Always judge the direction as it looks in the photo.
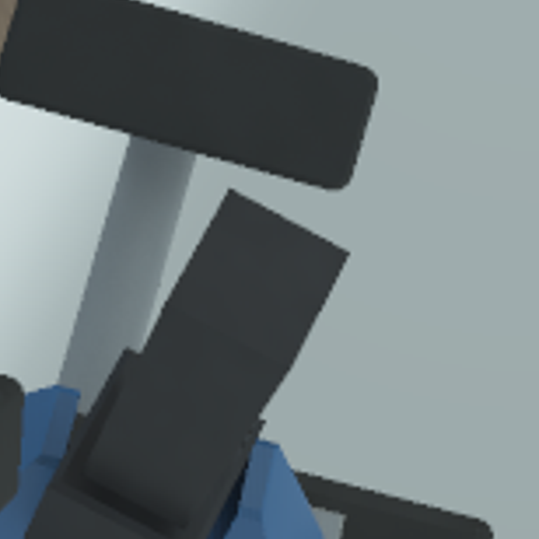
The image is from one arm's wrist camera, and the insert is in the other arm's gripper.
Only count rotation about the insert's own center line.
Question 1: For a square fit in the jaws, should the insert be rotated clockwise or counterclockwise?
Counterclockwise
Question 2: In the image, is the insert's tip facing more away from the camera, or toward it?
Toward
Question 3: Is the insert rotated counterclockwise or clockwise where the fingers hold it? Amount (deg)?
Clockwise, 14°
